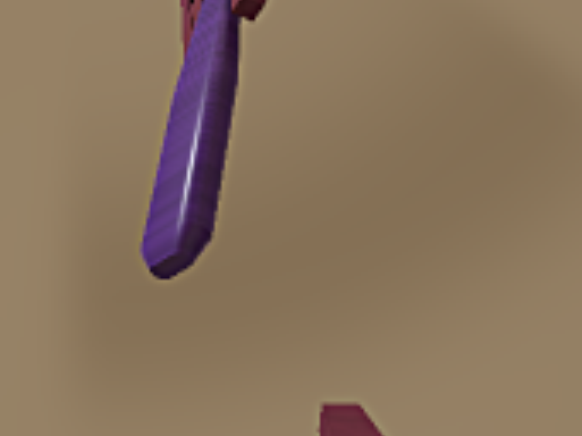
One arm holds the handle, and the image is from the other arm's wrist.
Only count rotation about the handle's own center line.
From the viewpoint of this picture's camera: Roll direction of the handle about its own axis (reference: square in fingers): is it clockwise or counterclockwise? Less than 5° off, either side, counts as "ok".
Clockwise
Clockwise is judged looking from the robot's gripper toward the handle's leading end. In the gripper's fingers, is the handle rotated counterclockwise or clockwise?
Counterclockwise
